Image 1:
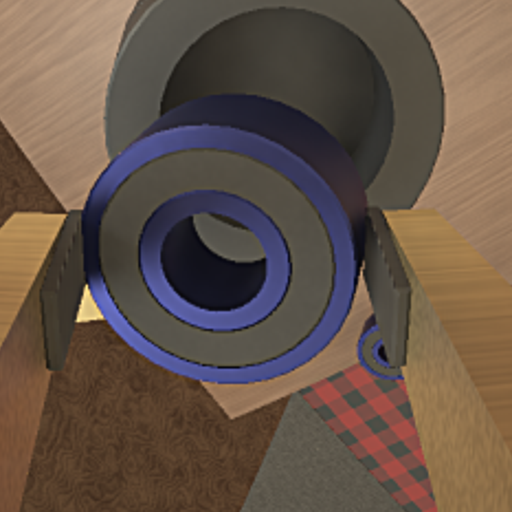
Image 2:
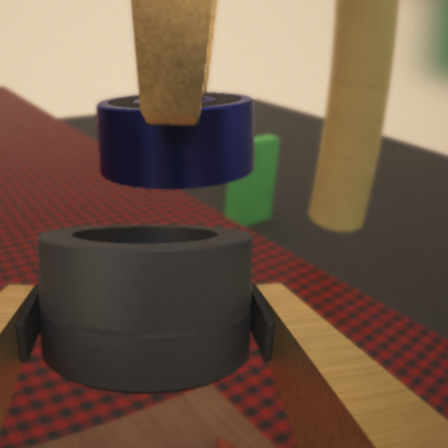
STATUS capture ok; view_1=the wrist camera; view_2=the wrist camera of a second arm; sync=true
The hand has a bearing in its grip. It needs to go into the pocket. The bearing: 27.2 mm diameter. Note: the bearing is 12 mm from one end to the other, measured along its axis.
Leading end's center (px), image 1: [240, 217]
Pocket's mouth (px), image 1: [277, 124]
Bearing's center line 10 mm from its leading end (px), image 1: [218, 254]
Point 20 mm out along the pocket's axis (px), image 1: [298, 182]
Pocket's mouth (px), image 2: [144, 234]
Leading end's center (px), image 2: [177, 167]
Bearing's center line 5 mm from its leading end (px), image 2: [176, 139]
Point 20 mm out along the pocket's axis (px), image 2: [144, 128]
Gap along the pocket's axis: 13 mm
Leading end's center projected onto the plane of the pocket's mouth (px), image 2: [177, 237]
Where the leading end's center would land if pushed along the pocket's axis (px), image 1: [233, 177]
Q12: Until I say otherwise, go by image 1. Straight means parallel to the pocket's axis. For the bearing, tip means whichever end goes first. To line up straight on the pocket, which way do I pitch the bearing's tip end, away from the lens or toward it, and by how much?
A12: Toward the lens, 4°
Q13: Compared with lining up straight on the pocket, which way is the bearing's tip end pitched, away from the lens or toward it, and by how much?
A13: Away from the lens, 4°
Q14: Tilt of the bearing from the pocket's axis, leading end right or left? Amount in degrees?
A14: Right, 15°
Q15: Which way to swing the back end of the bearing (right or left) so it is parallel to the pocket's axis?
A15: Right
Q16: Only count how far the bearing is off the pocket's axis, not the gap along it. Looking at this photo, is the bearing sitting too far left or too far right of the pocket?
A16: It's sitting too far left.
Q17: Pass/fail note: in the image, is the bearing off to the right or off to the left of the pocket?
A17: Off to the left
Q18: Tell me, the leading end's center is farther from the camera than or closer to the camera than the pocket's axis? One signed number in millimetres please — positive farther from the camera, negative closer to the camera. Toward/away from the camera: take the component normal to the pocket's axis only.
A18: +5
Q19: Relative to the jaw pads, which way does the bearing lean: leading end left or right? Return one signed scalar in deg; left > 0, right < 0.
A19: -13
